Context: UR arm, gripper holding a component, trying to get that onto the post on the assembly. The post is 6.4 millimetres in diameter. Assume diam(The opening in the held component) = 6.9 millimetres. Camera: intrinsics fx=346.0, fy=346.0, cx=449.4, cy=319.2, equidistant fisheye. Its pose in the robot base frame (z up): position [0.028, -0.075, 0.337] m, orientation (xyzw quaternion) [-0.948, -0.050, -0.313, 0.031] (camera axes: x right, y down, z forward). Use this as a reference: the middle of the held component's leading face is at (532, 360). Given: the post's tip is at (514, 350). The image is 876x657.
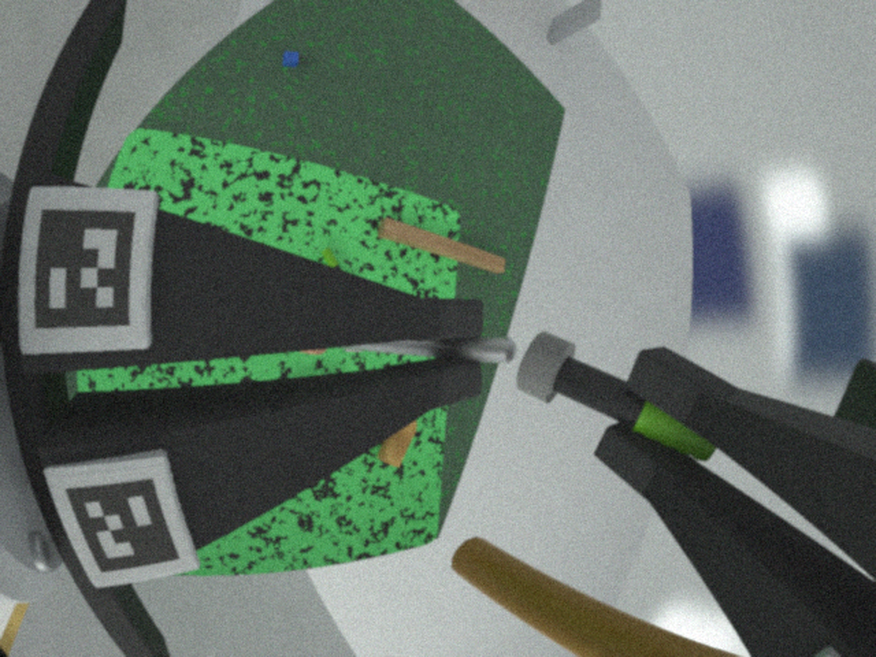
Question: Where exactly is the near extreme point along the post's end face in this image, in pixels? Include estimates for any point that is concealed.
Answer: (513, 350)

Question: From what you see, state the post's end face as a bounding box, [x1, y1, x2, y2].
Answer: [513, 343, 516, 357]

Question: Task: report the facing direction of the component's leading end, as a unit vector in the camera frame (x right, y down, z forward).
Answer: [-0.77, -0.35, 0.53]

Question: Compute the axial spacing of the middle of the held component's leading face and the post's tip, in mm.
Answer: 4.0 mm

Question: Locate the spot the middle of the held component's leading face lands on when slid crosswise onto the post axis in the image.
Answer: (531, 351)

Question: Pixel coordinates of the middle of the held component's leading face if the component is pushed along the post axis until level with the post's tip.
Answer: (516, 359)

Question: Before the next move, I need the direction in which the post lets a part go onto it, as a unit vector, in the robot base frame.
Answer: [-0.50, 0.00, -0.87]

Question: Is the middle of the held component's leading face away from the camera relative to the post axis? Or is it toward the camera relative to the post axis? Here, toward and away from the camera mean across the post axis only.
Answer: away

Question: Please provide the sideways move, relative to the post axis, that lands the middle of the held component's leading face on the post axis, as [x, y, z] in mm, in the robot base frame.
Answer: [-2.3, 2.1, 1.3]

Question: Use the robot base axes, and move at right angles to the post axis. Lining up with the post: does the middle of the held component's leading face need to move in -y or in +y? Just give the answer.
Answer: +y

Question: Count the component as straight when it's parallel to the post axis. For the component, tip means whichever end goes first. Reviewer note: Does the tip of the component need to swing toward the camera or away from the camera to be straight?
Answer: The tip needs to swing 9° toward the camera.

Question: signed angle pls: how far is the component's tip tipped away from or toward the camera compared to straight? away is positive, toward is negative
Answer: +9°

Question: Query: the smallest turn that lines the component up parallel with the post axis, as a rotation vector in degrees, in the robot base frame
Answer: [-17, 8, 10]

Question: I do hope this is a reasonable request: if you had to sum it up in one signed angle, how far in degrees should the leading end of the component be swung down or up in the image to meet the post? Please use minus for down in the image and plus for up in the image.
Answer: -19°

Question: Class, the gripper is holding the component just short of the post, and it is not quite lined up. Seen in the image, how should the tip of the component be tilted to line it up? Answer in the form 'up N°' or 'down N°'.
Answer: down 19°

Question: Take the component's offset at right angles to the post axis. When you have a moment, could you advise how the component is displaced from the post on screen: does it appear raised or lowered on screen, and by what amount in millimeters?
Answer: Lowered, 2.1 mm

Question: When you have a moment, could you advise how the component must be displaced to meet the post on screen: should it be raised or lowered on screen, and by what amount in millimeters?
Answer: Raised, 2.1 mm

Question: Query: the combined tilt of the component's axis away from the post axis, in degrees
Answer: 21°
